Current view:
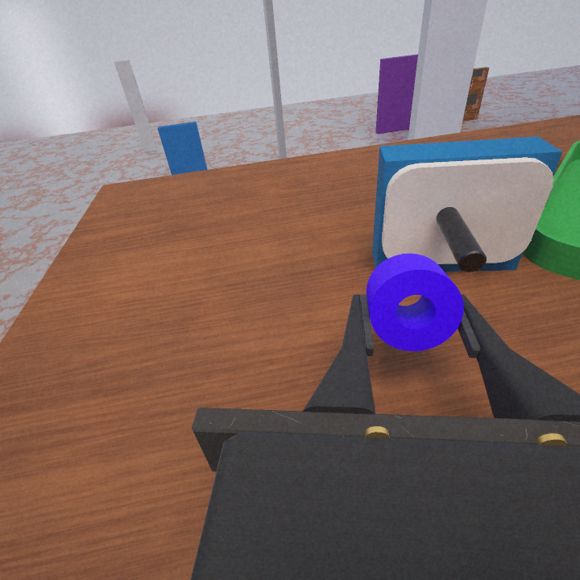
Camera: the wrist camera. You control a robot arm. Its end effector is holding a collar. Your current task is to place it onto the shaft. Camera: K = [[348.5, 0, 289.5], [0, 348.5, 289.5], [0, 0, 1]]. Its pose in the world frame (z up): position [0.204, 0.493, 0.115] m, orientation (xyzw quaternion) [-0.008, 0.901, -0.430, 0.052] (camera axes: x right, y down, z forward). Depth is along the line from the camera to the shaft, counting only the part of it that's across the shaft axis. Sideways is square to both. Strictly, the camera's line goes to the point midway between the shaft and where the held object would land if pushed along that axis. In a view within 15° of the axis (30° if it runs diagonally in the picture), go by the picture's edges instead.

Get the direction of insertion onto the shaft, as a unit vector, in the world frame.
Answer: [-0.03, -1.00, 0.00]

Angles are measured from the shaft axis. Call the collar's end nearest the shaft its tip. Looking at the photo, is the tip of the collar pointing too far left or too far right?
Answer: It's pointing too far left.

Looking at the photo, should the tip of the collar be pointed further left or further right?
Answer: It should be pointed further right.

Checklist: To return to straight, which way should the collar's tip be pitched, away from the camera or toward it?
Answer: The tip should be pitched 16.6° toward the camera.

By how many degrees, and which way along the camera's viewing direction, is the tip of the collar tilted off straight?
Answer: 16.6° away from the camera

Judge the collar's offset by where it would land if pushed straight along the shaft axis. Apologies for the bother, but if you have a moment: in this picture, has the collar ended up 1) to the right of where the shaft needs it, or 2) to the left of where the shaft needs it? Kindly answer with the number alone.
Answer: 2

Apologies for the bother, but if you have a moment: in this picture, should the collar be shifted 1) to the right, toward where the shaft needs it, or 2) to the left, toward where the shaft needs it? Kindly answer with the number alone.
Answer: 1

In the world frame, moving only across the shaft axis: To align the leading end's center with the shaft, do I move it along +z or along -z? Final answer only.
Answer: +z

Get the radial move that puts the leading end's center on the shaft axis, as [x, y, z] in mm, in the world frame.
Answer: [-26.5, 0.7, 1.7]
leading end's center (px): [405, 290]
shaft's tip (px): [473, 262]
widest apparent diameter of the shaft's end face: 25 px
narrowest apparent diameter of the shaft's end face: 17 px
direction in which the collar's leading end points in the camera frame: [0.14, -0.37, 0.92]
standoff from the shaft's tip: 14 mm
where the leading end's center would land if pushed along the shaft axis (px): [399, 267]
